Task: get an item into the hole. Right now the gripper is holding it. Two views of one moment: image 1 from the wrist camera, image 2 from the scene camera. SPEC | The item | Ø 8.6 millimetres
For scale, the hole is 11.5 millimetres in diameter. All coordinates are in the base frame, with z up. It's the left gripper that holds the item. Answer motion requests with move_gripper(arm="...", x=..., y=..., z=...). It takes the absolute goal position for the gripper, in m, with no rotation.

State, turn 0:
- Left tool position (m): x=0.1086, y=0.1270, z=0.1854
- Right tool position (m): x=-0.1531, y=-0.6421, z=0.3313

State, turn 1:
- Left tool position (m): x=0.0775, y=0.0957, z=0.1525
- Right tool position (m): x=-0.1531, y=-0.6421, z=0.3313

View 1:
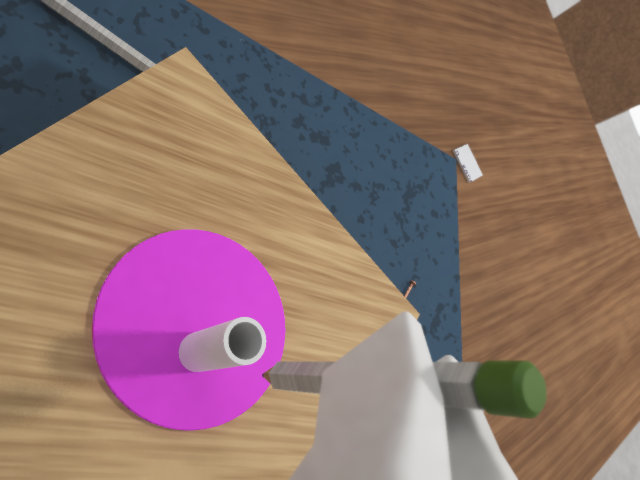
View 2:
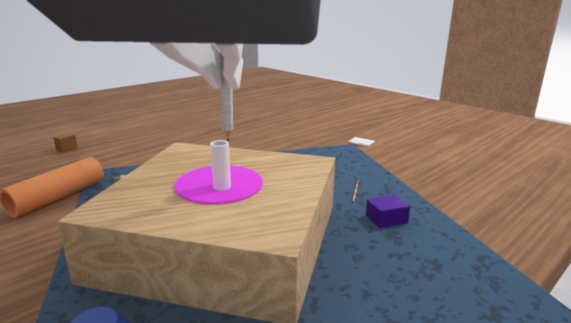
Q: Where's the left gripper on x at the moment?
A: 0.0775 m
